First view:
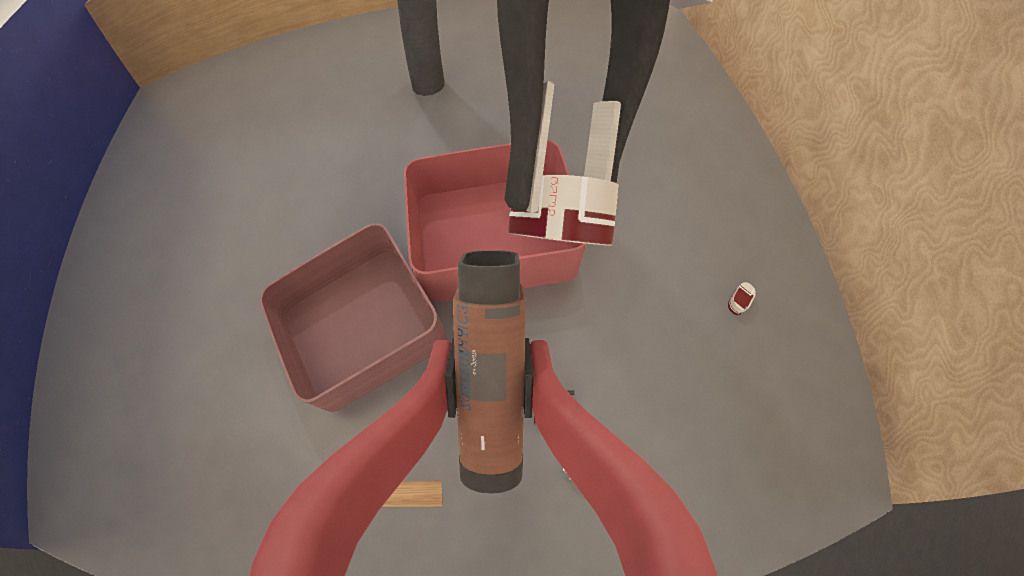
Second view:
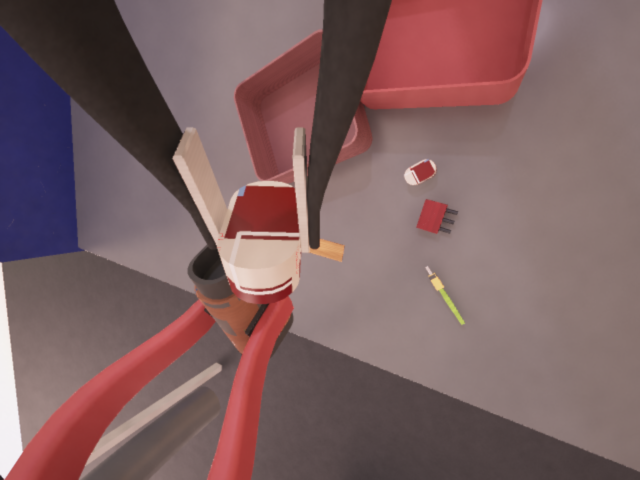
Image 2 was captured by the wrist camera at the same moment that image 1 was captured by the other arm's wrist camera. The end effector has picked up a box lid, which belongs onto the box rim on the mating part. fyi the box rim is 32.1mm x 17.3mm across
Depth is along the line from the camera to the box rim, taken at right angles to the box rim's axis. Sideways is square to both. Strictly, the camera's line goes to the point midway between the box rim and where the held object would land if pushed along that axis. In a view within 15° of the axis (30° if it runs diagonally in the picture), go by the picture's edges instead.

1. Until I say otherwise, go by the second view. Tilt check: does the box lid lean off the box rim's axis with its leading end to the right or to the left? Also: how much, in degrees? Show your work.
Leading end at [268, 256]
10 mm back along its center line: [265, 235]
If it were straight, that would be at [261, 236]
The difference has a component of 3.7 px to the right
At about 3.24 px/mm, that's 3.7 / 3.24 = 1.1 mm
Its back end leans asin(1.1 / 10) = 6° that way, so its leading end points to the left
Final answer: 6° left

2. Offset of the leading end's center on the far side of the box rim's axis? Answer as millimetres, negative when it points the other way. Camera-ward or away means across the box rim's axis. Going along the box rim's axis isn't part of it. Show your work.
The second view: leading end at [268, 256], box rim at [226, 249]
The first view: leading end at [557, 238], box rim at [489, 257]
Let g be the gap along the axis, d the offset away from the second view's camera, and s the offset to the right in the second view
s ≈ 12.5 mm
In the second view it looks -8.0 mm out along the axis: 0.71 g + 0.7 d - 0.05 s = -8.0
In the first view it looks 5.6 mm out along the axis: 0.99 g + 0.09 d + 0.12 s = 5.6
Solving: g = 5.6 mm, d = -16.2 mm
Final answer: -16.2

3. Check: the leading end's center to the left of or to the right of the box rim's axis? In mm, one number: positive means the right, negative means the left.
12.5

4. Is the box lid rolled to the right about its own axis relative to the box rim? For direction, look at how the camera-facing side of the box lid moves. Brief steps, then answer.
Across its leading end, its midline runs from [235, 255] to [301, 256]
Matched to the box rim, that would run from [242, 243] to [296, 269]
So it's rolled about 28° to the right
Final answer: Yes

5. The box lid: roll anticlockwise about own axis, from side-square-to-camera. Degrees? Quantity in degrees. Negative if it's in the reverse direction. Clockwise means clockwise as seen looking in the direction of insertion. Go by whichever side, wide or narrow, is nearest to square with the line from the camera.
-13

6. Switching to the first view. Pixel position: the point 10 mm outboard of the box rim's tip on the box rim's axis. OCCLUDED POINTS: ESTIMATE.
[489, 224]

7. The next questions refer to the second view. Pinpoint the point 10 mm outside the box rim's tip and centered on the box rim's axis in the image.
[216, 231]

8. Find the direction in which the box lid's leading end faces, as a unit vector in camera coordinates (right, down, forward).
[-0.04, 0.68, 0.73]

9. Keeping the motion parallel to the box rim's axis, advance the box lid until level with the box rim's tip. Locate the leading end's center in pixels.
[271, 265]

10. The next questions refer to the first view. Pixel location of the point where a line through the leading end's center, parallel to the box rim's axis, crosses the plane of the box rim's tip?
[557, 257]

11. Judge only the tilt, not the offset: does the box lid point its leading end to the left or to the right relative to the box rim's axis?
Left

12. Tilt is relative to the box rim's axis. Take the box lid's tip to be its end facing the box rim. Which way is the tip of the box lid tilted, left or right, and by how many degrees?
Left, 5 degrees

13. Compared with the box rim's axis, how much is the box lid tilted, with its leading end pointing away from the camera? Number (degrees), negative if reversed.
-5
